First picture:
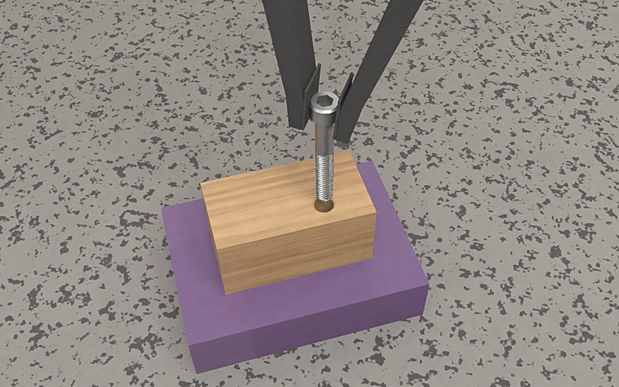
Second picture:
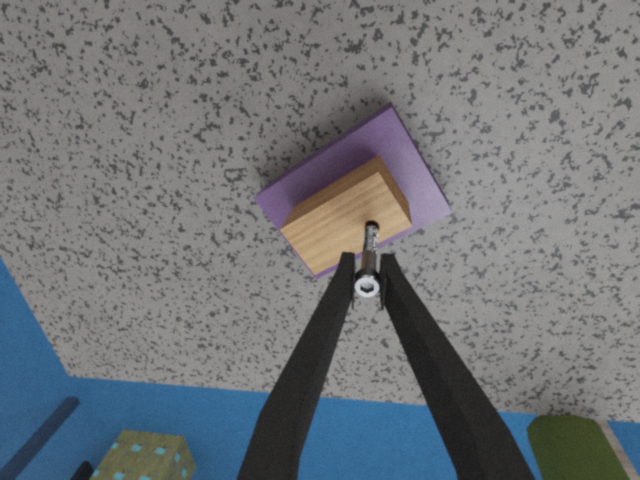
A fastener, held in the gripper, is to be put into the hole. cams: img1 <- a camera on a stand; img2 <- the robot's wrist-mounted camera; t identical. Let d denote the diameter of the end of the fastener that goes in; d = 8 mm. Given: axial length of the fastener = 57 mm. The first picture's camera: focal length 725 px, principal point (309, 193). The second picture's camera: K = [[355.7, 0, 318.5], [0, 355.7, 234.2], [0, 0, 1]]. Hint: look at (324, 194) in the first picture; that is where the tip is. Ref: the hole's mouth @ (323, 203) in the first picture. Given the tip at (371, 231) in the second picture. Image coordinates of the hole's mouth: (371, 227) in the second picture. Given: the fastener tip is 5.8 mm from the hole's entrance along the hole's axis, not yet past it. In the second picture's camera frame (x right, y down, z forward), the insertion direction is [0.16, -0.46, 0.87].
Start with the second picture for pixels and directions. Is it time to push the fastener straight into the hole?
Yes. It's lined up and straight, so push it straight in.
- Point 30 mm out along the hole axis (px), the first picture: (324, 159)
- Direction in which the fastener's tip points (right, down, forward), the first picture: [0.01, 0.64, 0.77]
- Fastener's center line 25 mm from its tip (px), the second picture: (369, 252)
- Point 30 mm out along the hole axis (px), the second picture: (369, 252)
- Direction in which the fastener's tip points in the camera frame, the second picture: [0.16, -0.46, 0.87]
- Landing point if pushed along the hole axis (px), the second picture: (371, 226)
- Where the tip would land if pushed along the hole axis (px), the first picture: (324, 203)

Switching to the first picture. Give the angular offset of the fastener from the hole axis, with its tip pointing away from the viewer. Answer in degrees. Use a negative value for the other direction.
0

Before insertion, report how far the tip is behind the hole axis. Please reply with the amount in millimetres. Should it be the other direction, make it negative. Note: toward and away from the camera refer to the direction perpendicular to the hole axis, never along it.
0

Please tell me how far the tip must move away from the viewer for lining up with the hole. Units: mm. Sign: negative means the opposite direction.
0
